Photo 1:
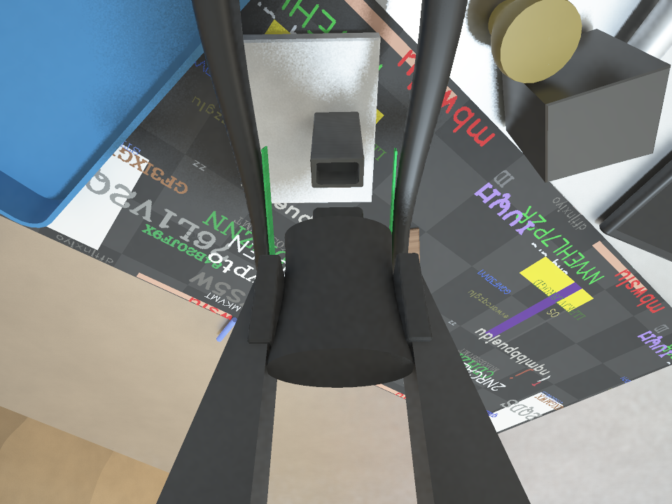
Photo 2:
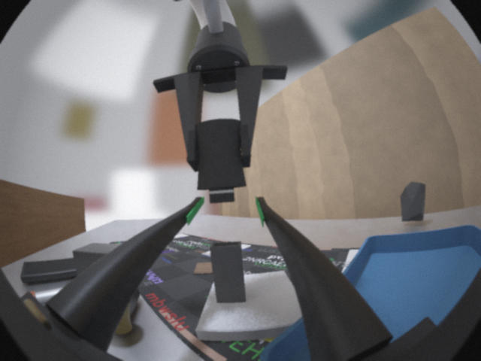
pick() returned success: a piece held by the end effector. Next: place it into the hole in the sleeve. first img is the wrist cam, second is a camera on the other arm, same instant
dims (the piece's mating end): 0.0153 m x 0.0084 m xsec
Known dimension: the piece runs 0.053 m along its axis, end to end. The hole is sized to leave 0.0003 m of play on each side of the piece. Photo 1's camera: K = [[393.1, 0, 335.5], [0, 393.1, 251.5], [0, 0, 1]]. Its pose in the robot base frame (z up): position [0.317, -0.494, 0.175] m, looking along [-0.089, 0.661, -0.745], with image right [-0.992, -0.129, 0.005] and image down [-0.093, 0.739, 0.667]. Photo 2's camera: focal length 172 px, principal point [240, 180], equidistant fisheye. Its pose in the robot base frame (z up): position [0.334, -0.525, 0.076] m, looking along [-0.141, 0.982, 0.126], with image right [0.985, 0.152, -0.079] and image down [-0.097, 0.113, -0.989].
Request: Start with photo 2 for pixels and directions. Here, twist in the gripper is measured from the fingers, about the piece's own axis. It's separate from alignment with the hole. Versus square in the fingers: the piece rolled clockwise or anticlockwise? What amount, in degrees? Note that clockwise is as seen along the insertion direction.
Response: 0°
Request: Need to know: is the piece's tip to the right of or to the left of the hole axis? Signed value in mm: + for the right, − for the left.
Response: 0
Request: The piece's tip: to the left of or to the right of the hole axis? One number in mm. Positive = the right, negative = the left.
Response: 0
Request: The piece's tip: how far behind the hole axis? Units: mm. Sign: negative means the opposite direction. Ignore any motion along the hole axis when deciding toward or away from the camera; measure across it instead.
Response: 0
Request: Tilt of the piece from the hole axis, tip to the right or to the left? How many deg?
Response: 0°
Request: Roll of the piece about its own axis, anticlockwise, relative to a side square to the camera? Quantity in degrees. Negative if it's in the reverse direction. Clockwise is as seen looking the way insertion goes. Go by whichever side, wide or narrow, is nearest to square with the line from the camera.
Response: -6
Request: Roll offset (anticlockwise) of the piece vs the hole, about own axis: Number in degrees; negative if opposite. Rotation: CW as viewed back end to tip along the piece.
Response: 0
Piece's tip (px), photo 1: [338, 217]
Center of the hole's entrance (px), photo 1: [337, 173]
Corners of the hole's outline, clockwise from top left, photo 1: [314, 162], [359, 162], [359, 184], [316, 184]
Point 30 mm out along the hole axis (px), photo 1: [338, 224]
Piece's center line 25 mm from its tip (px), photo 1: [338, 274]
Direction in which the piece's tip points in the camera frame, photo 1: [0.00, -0.67, 0.74]
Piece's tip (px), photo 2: [222, 202]
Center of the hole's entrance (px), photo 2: [225, 244]
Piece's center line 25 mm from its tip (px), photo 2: [219, 163]
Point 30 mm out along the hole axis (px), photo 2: [222, 196]
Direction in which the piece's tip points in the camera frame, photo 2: [0.08, 0.99, -0.13]
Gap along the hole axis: 26 mm
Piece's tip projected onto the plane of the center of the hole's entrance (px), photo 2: [226, 243]
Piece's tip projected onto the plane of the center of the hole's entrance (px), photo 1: [337, 174]
